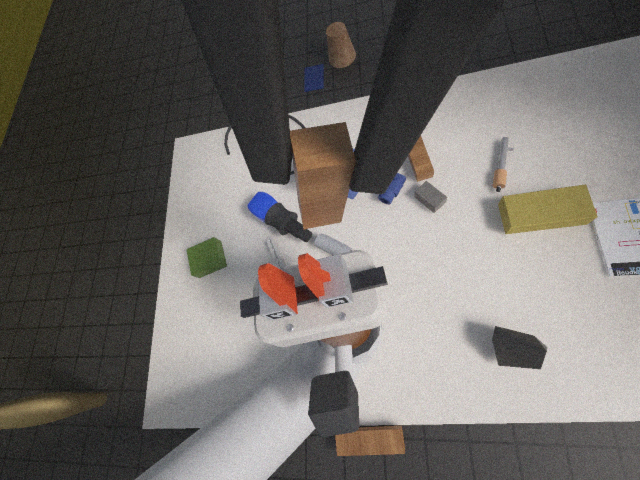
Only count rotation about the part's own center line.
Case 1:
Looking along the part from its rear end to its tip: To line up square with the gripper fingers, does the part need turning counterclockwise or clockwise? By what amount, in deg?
16° clockwise

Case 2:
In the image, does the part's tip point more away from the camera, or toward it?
away
